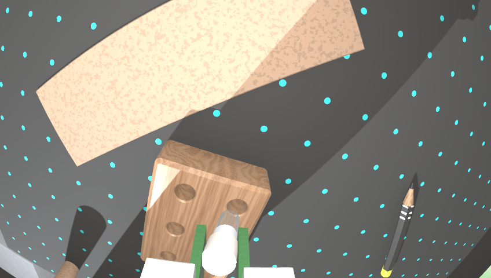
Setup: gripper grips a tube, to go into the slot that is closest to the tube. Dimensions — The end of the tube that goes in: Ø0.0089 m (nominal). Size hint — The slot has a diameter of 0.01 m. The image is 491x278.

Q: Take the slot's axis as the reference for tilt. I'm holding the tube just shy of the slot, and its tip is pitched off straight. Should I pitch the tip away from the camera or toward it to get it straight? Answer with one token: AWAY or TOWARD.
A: TOWARD
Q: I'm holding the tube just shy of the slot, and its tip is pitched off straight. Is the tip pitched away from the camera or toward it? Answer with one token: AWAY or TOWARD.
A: AWAY
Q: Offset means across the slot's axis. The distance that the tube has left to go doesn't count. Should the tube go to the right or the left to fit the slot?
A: It should go to the right.
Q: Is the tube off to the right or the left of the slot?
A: It's off to the left.
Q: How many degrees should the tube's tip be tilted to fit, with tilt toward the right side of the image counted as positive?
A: -4°
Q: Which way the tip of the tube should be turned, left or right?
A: It should be turned to the left.
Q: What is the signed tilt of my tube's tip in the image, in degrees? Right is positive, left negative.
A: 4°
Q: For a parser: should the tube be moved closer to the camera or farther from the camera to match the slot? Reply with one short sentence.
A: It should be moved farther from the camera.
